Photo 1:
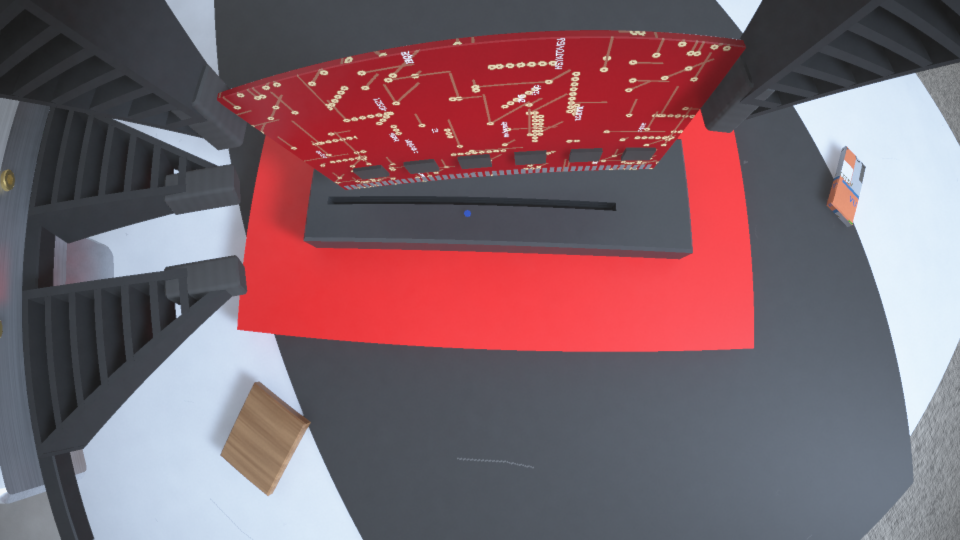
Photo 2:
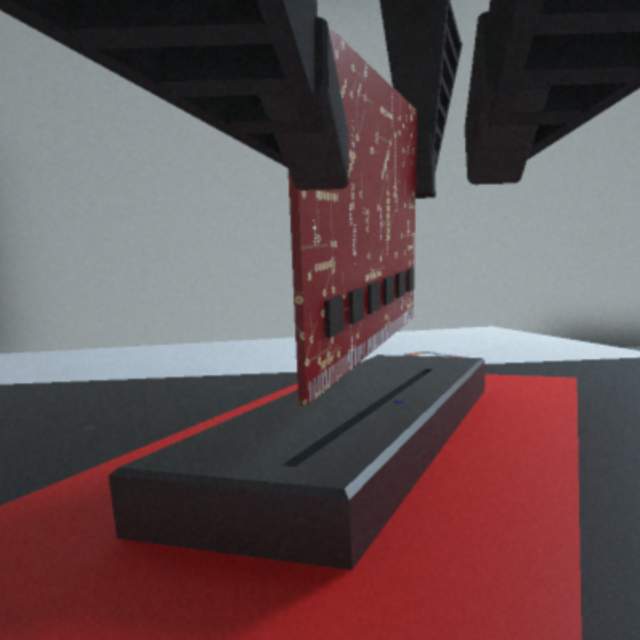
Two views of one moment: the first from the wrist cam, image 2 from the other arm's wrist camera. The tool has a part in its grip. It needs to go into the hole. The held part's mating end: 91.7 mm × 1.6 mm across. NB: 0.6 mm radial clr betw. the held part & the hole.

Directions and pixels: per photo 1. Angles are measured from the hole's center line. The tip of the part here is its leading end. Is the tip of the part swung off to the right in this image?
Yes.
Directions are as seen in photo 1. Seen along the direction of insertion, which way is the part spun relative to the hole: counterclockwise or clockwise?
It's spun counterclockwise.
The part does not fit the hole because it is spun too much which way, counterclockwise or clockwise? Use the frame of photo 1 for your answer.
counterclockwise
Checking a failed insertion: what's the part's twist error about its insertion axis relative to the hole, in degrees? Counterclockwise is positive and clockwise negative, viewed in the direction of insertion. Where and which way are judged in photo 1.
4.2°
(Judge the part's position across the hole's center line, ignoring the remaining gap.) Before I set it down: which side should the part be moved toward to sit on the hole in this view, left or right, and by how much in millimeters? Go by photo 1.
Left, 9.0 millimeters
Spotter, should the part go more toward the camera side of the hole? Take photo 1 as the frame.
Yes
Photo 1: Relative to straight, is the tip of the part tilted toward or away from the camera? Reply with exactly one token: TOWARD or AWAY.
AWAY
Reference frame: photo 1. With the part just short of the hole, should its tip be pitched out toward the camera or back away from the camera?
Out toward the camera
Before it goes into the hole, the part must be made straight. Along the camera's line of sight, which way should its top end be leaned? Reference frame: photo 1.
Away from the camera
